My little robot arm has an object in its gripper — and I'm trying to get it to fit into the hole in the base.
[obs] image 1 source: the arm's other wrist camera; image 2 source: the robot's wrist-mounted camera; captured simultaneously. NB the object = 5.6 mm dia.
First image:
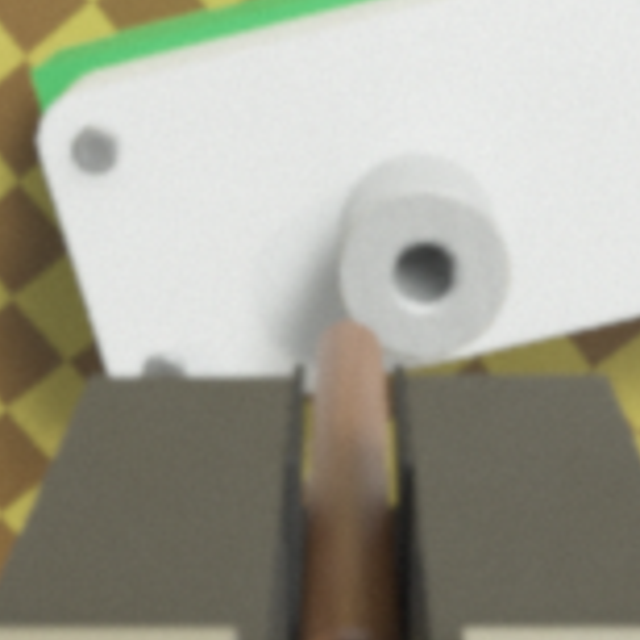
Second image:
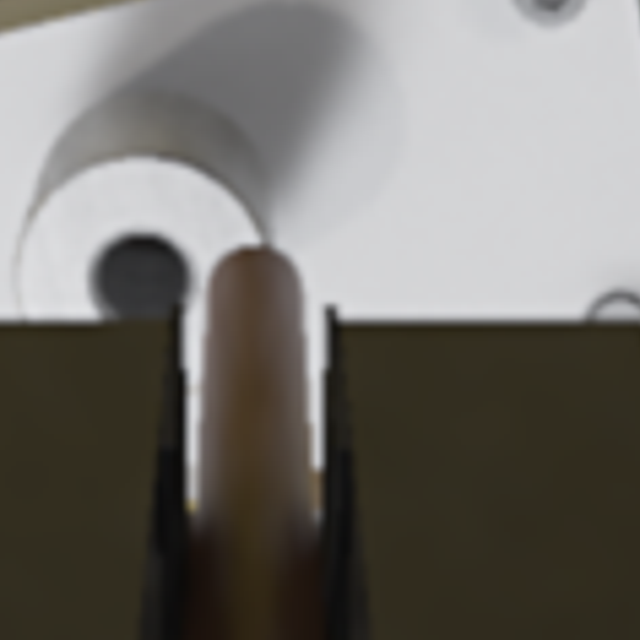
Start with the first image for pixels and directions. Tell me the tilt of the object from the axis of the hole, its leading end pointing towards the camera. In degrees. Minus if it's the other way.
0
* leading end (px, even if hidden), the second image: [254, 288]

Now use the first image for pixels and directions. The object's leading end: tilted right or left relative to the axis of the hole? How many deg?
0°

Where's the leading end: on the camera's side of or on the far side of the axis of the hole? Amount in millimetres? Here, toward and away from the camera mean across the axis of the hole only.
3 mm to the far side

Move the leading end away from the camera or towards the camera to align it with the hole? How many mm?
3 mm towards
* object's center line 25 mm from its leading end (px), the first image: [349, 457]
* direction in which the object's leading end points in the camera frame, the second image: [0.00, -0.37, 0.93]
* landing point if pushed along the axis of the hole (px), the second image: [254, 228]
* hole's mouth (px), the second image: [143, 281]
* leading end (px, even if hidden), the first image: [349, 350]
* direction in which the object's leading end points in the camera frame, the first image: [0.00, -0.37, 0.93]
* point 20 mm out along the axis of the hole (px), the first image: [434, 341]
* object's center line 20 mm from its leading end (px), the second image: [254, 413]
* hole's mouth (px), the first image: [424, 275]
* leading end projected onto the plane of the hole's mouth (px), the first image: [349, 311]

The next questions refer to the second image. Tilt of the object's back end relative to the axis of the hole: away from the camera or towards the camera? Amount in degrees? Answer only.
0°
